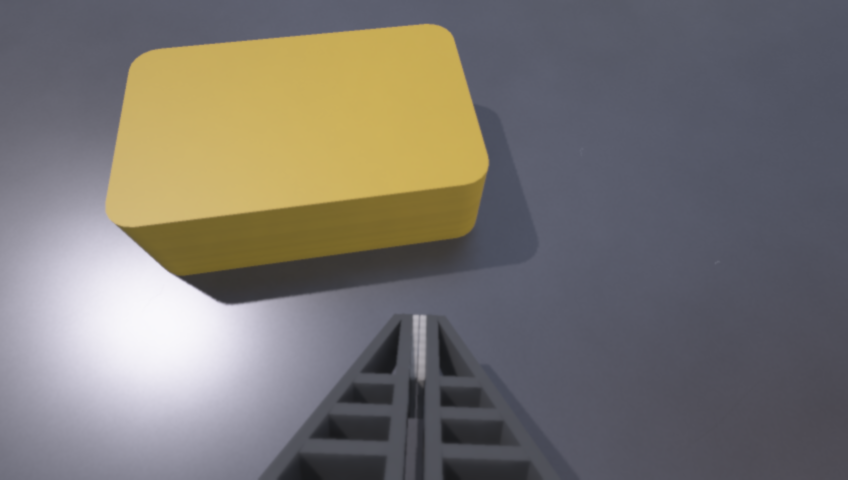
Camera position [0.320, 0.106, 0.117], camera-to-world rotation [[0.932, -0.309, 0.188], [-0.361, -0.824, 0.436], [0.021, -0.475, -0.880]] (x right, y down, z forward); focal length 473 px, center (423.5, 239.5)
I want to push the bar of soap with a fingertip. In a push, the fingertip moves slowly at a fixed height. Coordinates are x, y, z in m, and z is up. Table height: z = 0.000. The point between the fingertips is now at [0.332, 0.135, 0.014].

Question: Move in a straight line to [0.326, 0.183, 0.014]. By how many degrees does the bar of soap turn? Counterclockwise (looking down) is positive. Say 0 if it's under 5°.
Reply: 0
